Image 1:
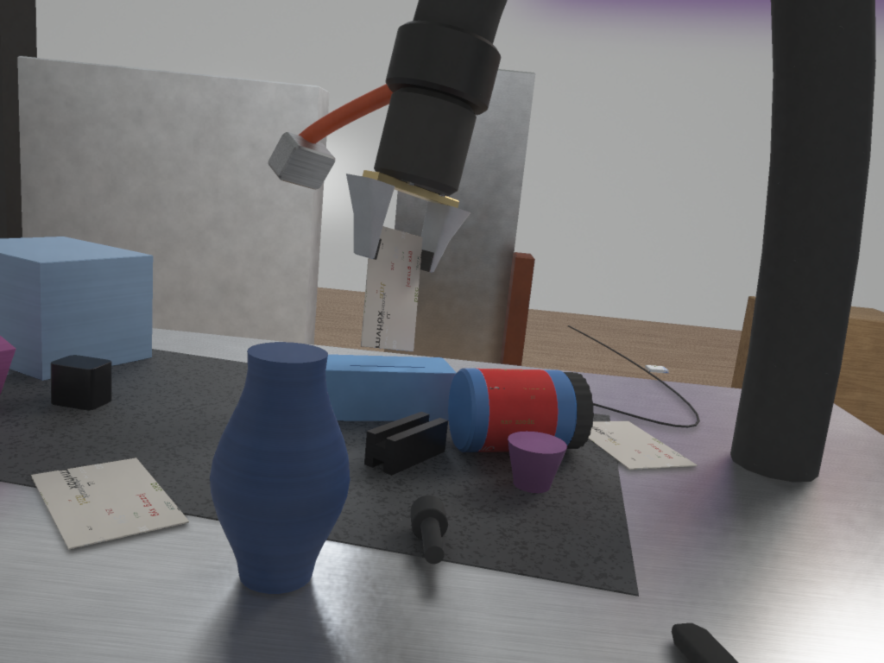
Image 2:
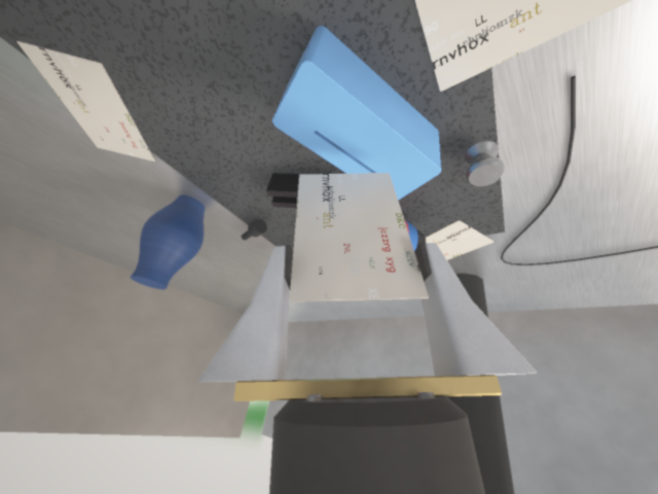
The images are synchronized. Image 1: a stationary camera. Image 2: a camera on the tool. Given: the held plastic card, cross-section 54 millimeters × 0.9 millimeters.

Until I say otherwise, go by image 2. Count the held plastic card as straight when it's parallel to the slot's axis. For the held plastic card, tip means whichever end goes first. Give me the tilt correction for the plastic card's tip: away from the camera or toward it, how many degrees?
Toward the camera, 12°
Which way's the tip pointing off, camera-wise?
Away from the camera.
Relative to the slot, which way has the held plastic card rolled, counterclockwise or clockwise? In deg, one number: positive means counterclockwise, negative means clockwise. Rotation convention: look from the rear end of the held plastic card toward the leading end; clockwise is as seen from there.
+35
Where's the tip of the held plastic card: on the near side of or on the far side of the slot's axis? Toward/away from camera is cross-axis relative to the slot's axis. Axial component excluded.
Far side
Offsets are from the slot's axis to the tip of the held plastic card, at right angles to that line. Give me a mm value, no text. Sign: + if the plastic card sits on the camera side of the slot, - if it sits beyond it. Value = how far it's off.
-1.4
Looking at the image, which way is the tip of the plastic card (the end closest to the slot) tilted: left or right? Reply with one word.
left
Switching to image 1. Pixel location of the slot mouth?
(388, 366)
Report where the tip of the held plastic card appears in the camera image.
(388, 349)
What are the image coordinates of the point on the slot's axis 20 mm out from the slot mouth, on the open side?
(390, 339)
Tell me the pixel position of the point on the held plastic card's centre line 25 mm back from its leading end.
(390, 314)
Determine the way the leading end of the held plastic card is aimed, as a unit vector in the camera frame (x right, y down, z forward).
[-0.08, 1.00, -0.05]
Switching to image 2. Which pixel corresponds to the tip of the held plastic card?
(344, 174)
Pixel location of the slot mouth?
(352, 157)
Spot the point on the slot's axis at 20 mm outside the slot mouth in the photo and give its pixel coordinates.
(347, 180)
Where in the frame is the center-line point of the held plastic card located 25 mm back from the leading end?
(347, 200)
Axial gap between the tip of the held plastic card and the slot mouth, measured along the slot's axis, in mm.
13.8 mm
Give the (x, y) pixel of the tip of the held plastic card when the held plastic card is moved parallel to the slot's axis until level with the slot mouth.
(347, 158)
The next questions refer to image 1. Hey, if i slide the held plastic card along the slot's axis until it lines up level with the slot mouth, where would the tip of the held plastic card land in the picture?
(386, 367)
